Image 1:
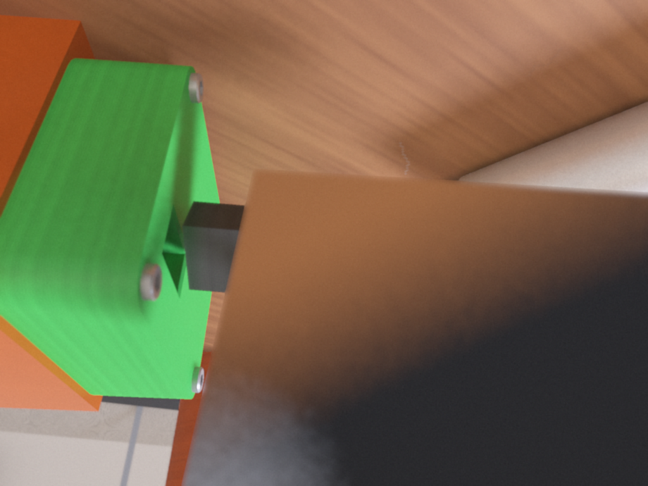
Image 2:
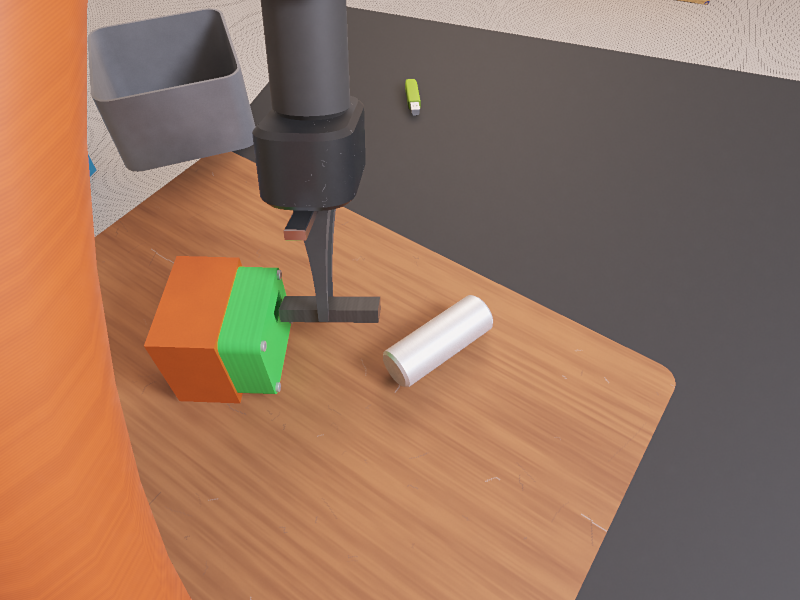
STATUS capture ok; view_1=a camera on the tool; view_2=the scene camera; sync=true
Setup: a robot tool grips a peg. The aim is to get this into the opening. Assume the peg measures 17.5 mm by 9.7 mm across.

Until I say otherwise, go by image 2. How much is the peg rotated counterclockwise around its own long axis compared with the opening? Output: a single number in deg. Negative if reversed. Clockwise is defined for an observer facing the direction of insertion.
-21

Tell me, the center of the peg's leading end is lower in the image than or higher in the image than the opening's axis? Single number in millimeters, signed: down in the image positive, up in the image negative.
1

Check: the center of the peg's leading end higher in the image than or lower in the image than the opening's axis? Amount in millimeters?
lower, 1 mm

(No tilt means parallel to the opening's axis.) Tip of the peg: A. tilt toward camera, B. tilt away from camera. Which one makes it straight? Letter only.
A

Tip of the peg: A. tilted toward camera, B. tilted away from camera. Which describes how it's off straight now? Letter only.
B

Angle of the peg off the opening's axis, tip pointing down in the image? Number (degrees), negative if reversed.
1

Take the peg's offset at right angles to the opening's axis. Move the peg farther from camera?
No

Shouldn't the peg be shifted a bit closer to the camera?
Yes

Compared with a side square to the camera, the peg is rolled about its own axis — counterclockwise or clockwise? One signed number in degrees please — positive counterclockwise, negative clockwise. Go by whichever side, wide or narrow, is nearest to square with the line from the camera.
32
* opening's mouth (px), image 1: (176, 253)
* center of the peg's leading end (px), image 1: (191, 245)
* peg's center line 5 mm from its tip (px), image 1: (213, 247)
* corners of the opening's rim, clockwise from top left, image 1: (173, 207), (187, 254), (179, 295), (163, 252)
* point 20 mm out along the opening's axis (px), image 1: (268, 258)
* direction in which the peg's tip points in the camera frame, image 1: [-1.00, -0.08, -0.02]
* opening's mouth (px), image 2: (277, 306)
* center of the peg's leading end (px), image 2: (282, 308)
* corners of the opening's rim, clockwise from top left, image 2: (278, 290), (281, 300), (277, 322), (274, 313)
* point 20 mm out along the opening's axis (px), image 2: (307, 307)
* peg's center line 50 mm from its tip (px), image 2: (356, 309)
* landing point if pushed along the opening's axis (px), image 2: (278, 308)
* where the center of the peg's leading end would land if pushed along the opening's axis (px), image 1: (178, 245)

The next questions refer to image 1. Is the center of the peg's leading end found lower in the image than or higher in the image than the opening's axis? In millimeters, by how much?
higher, 2 mm

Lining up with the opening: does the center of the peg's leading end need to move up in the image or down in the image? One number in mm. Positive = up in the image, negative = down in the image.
-2
